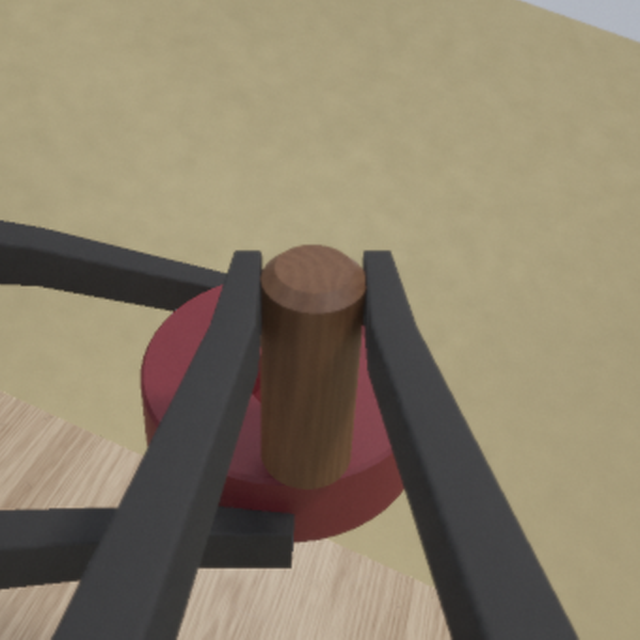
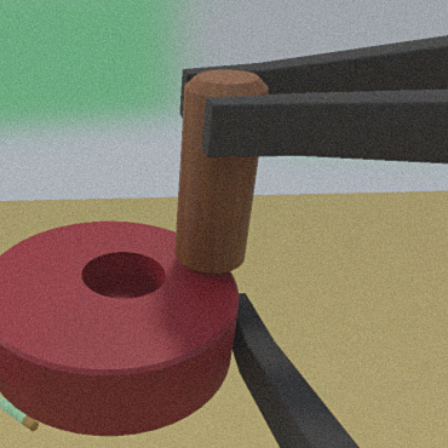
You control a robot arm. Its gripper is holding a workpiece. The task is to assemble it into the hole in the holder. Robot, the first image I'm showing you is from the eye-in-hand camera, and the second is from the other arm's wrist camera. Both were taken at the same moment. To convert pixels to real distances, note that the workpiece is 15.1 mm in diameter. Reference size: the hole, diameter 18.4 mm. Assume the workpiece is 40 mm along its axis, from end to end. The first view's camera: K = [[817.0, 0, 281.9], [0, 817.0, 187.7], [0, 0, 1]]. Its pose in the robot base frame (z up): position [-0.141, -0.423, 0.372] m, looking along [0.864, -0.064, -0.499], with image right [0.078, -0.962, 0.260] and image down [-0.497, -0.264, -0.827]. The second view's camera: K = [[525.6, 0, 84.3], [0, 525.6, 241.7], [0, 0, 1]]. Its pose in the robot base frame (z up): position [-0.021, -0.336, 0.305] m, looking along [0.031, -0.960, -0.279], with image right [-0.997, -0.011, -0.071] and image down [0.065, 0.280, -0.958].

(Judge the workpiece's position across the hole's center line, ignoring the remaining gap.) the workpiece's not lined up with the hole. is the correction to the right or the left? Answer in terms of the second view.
to the left
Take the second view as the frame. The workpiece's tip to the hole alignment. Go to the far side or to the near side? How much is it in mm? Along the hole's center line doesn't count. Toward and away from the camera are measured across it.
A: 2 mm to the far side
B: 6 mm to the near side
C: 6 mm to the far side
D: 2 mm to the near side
B
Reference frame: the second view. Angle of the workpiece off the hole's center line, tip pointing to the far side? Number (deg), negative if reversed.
0
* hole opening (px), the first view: (296,377)
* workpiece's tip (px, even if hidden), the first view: (305,458)
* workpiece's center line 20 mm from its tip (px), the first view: (309,372)
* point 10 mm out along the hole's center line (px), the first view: (297,337)
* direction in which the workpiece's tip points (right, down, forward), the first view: [-0.02, 0.85, 0.53]
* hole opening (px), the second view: (123,273)
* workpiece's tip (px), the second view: (208,261)
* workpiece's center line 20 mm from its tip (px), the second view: (216,178)
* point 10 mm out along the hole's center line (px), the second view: (123,233)
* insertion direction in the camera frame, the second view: [0.04, 0.86, 0.50]
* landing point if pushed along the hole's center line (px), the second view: (208,263)
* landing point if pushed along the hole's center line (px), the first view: (305,461)
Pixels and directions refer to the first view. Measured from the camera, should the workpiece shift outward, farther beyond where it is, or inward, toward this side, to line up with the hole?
Outward
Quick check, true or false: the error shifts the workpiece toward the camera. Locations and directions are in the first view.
True
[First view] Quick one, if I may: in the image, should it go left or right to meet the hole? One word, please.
left
